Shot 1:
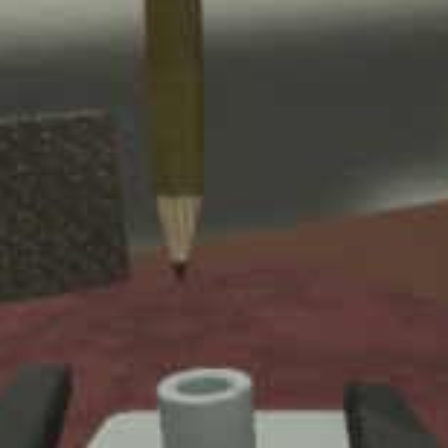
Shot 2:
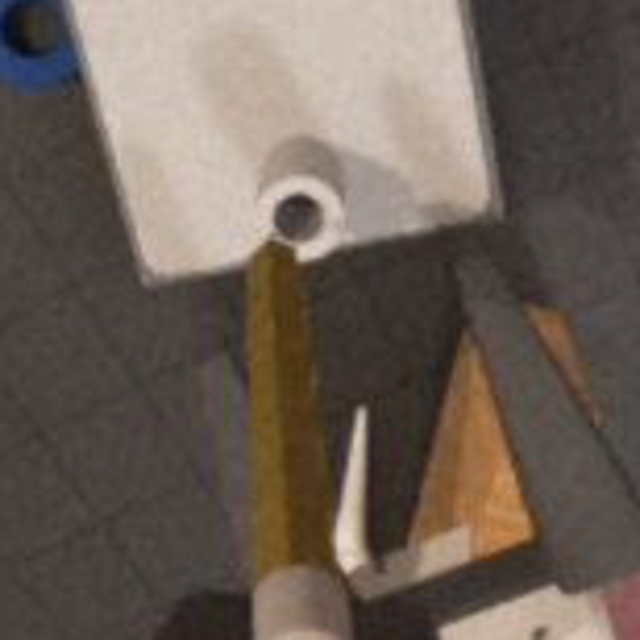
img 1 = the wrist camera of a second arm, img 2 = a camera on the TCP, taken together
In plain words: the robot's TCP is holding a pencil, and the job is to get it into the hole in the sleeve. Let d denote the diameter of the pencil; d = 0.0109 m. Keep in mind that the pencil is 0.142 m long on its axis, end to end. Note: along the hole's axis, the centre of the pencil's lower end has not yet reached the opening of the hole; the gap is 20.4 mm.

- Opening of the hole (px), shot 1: (204, 384)
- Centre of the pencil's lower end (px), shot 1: (180, 281)
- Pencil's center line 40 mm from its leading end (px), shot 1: (174, 69)
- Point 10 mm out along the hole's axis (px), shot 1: (200, 337)
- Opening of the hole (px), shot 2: (299, 219)
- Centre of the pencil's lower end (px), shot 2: (272, 235)
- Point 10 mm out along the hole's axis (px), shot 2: (298, 235)
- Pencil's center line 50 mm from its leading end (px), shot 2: (279, 333)
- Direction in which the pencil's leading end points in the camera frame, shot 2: [-0.06, -0.57, 0.82]
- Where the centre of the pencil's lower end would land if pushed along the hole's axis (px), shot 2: (275, 203)
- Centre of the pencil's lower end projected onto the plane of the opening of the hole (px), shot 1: (189, 376)

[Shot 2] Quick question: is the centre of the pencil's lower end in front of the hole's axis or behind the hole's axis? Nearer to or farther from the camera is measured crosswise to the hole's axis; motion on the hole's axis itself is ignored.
In front

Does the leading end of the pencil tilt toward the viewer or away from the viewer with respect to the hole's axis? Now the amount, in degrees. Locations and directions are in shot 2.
Away, 1°

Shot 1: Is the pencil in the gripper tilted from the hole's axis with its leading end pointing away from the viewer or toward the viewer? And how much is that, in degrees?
0°
